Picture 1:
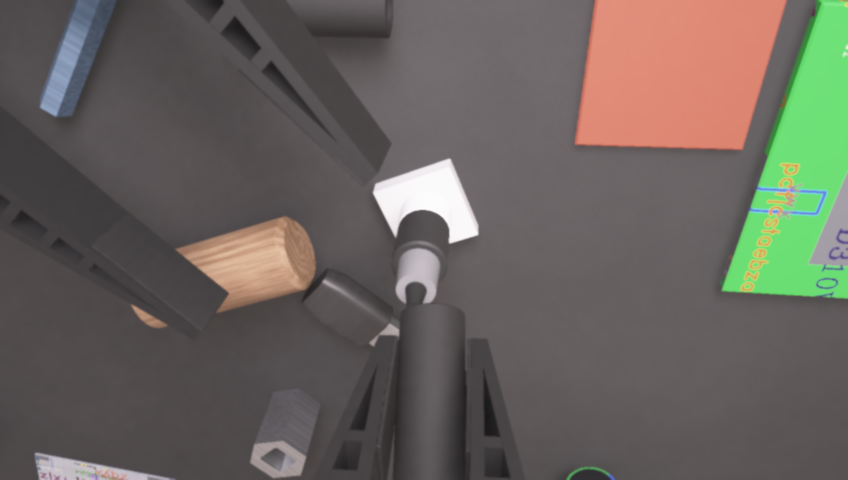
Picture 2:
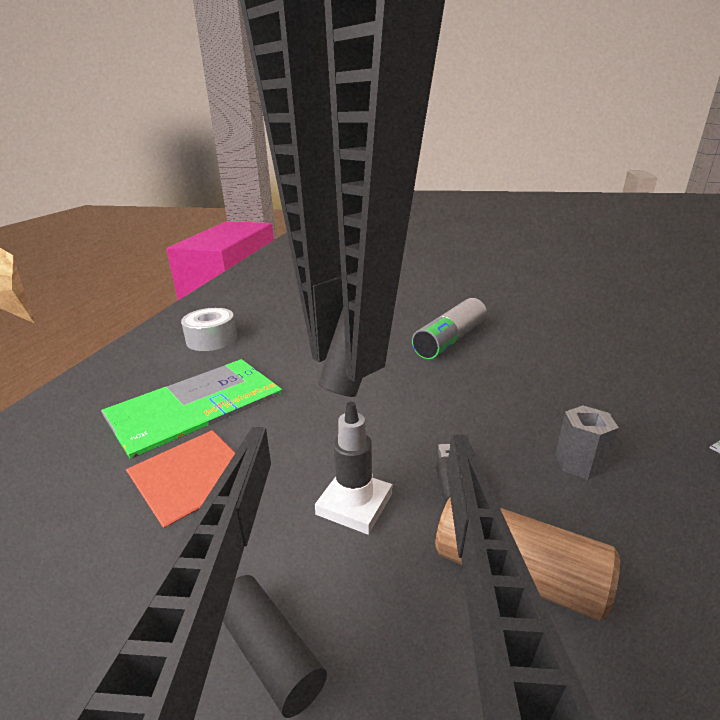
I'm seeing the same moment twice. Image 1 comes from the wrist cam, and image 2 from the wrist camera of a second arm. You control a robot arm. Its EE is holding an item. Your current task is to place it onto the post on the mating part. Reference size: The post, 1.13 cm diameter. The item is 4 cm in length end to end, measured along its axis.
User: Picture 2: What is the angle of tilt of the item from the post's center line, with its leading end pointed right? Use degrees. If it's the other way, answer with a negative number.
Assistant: -21
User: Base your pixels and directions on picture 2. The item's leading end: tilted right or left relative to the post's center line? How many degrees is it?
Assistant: left, 21 degrees
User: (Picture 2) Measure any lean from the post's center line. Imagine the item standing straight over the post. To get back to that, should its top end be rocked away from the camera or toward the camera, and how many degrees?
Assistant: Toward the camera, 21 degrees.
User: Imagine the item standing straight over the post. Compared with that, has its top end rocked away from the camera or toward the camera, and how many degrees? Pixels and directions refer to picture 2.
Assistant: Away from the camera, 21 degrees.
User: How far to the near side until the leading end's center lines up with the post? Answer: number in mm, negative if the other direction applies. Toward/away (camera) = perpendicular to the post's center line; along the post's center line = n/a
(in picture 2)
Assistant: +2
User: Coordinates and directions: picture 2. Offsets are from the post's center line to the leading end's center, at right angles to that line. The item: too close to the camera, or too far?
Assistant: Too far
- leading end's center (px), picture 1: (432, 315)
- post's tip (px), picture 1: (413, 308)
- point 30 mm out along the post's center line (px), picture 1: (401, 400)
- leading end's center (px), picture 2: (336, 389)
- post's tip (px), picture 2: (350, 404)
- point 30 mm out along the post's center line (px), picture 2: (348, 332)
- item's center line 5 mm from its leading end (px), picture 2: (341, 377)
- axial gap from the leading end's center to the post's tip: 5 mm
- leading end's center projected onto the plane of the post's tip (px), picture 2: (337, 401)
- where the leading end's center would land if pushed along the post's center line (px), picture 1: (433, 301)
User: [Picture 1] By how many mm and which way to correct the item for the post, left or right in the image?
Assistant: 5 mm left
